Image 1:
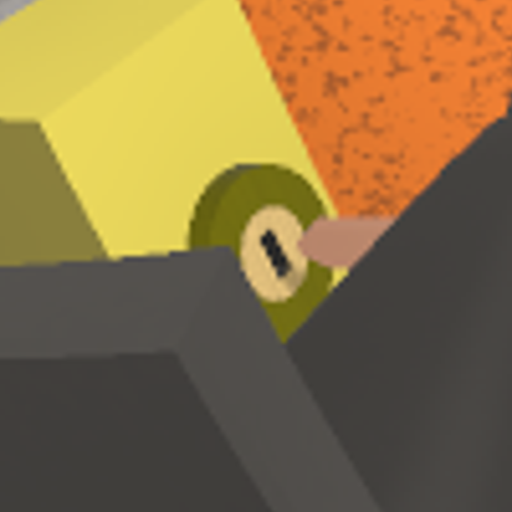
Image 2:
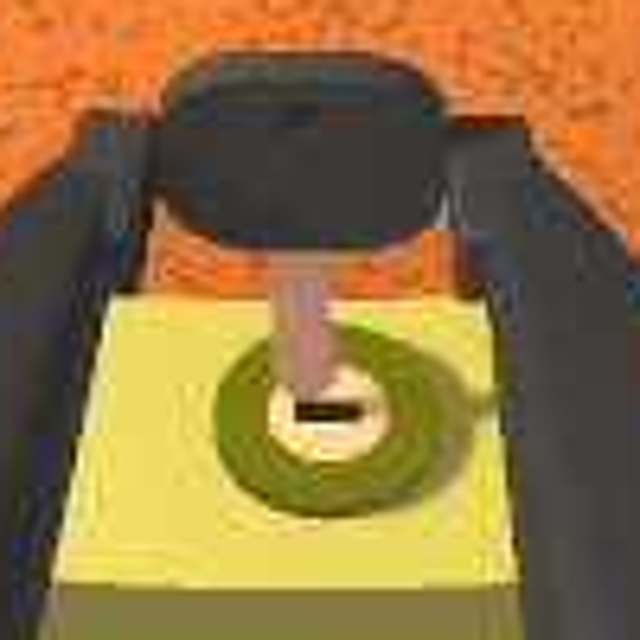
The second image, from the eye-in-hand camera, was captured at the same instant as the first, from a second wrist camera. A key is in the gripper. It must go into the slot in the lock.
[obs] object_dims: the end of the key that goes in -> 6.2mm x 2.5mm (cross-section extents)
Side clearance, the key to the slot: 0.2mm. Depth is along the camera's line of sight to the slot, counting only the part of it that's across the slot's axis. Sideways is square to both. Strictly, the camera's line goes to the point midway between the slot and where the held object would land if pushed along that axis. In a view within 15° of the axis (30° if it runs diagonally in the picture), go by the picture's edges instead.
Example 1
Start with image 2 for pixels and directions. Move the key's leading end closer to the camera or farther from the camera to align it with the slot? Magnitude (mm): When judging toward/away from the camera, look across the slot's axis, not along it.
0.0 mm
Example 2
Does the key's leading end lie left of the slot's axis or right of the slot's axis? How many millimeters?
Left, 2.1 mm
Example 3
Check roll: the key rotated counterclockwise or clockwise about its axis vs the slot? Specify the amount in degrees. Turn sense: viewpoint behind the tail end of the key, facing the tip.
Can't tell exactly from this view: probably between 9 deg clockwise and 22 deg counterclockwise. A closer look or another angle would help.
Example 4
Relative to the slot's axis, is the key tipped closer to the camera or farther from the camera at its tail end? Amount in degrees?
Farther, 3 deg
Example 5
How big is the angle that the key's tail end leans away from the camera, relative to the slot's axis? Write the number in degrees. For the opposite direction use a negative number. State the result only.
3
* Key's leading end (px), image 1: [303, 243]
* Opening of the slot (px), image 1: [275, 253]
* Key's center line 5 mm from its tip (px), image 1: [337, 243]
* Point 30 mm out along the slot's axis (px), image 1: [486, 261]
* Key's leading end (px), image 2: [306, 389]
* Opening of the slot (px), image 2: [328, 412]
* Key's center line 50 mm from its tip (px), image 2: [301, 76]
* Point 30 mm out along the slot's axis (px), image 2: [326, 268]
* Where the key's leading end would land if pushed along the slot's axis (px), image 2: [307, 413]
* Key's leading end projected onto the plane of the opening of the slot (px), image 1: [268, 241]
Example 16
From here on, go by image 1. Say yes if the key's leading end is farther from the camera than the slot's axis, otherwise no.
No
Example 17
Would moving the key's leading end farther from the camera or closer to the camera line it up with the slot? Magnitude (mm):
Farther, 1.4 mm
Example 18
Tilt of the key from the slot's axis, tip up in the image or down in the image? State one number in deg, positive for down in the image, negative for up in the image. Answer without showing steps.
2
